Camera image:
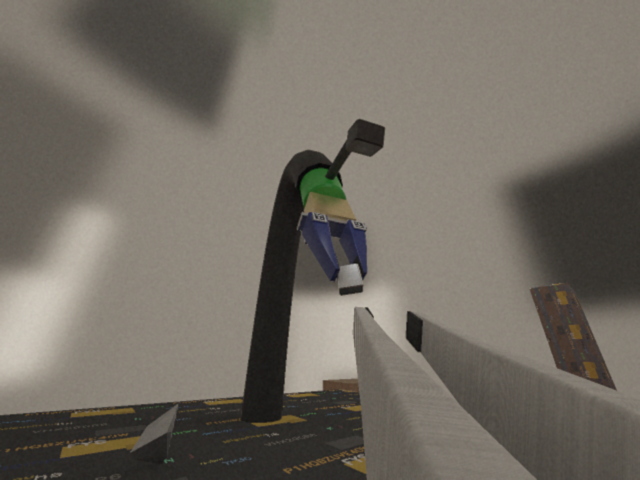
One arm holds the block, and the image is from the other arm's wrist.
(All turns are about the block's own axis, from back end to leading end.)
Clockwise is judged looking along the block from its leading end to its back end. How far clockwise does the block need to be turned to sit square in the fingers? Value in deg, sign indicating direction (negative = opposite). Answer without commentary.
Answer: 25
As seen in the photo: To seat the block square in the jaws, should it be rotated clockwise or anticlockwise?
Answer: Clockwise
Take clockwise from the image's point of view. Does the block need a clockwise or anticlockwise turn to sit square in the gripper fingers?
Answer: Clockwise
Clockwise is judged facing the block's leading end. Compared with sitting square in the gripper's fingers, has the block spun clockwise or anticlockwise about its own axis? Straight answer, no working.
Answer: Anticlockwise
